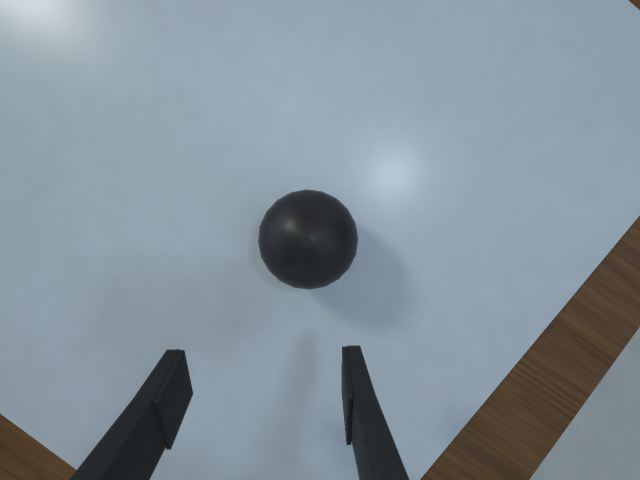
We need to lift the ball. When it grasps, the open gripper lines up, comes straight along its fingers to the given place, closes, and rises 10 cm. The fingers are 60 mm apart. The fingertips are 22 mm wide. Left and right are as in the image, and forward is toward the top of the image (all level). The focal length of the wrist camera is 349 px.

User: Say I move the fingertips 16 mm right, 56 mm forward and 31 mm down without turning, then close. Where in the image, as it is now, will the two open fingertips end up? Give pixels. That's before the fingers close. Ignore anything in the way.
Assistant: [245, 227] and [371, 225]

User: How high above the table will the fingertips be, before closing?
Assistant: 31 mm

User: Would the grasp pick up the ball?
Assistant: Yes.

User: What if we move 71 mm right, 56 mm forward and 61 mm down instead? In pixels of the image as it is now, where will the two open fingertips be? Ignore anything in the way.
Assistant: [352, 227] and [458, 226]

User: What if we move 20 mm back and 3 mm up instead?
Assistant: [187, 426] and [342, 422]
